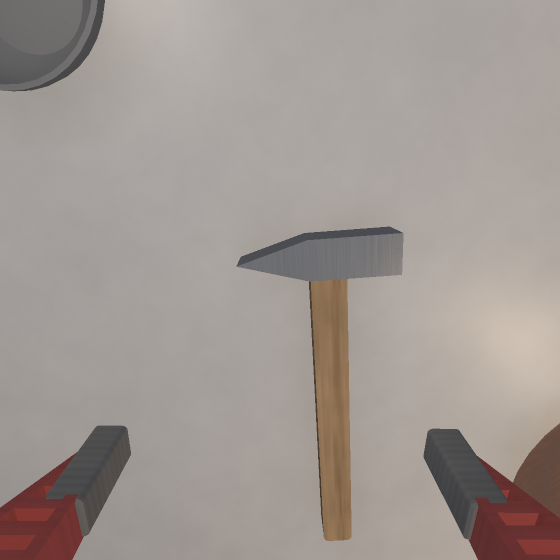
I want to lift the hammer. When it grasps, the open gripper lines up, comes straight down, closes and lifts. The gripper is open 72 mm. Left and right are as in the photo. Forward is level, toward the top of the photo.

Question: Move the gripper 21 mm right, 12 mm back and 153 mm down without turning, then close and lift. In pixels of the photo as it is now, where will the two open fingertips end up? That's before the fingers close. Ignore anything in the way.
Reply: [257, 287] and [361, 288]

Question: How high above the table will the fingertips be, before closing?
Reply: 17 mm

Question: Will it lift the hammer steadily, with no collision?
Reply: Yes.
